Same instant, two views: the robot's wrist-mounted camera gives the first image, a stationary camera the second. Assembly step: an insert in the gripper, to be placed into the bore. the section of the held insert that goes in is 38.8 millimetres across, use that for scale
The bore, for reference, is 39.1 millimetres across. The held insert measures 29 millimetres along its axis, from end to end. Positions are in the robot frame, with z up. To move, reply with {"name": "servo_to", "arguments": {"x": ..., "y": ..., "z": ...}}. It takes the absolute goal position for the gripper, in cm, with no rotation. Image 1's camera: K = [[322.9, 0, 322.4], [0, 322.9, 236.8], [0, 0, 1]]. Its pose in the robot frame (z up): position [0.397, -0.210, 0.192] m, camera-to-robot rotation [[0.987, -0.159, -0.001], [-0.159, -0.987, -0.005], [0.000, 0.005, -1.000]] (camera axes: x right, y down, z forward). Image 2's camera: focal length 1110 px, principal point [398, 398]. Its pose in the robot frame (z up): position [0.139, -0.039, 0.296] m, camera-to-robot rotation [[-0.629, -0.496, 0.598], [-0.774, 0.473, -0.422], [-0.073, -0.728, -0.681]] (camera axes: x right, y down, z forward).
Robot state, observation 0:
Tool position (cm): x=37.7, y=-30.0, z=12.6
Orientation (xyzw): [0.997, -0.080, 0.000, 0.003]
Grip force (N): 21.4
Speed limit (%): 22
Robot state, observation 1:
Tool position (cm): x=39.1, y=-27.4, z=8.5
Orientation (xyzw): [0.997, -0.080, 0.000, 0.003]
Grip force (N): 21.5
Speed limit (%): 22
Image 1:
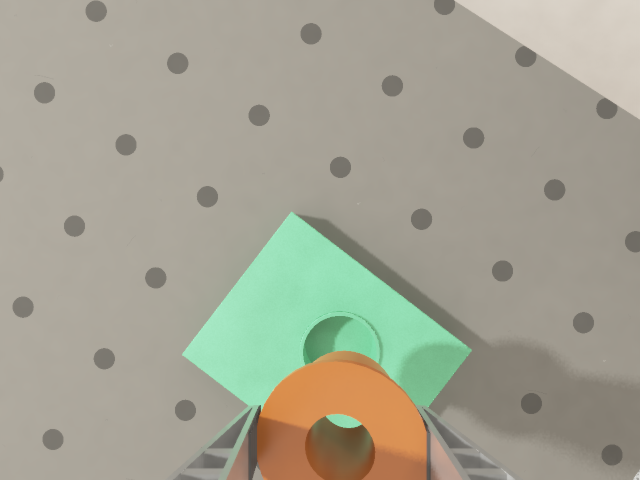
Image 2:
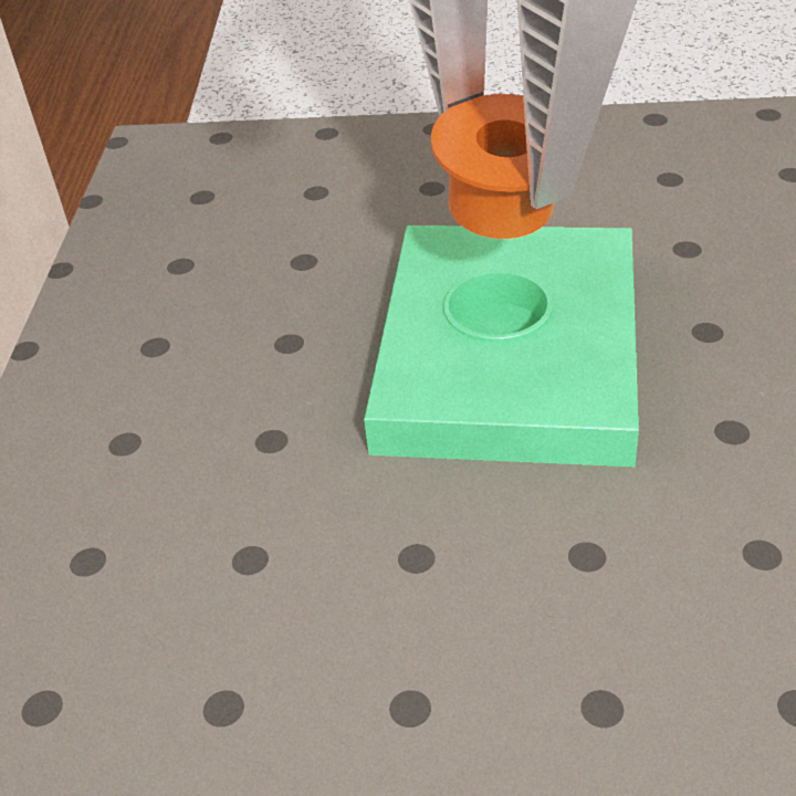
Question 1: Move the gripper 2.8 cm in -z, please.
{"name": "servo_to", "arguments": {"x": 39.1, "y": -27.4, "z": 5.7}}
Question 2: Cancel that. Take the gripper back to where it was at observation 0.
{"name": "servo_to", "arguments": {"x": 37.7, "y": -30.0, "z": 12.6}}
